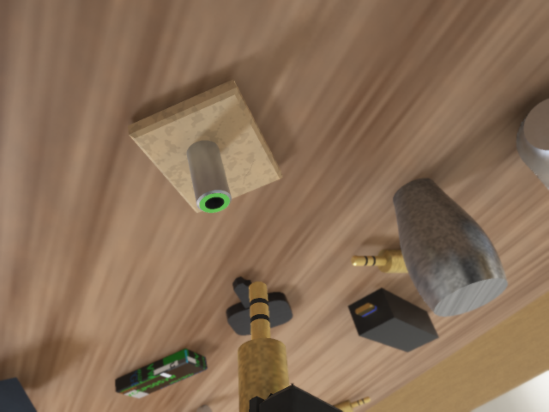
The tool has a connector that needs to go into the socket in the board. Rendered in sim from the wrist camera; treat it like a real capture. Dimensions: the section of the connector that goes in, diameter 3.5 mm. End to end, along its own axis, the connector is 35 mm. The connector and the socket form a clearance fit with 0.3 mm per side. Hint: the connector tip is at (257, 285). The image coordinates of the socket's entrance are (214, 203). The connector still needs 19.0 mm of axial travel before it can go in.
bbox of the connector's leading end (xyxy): [251, 281, 263, 288]
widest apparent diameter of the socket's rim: 20 px
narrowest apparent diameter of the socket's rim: 12 px
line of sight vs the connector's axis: 54 degrees
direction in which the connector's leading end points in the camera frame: [-0.08, -0.71, 0.70]
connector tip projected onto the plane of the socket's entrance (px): (237, 209)
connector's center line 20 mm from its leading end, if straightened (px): (284, 385)

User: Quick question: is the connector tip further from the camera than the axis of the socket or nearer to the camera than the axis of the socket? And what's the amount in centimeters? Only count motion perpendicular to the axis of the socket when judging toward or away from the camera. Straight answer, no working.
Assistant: further, 0.42 cm

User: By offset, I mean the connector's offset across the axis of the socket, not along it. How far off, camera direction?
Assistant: 4.2 mm too far from the camera.

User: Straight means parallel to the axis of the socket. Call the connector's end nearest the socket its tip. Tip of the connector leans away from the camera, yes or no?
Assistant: Yes

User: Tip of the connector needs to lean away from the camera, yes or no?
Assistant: No
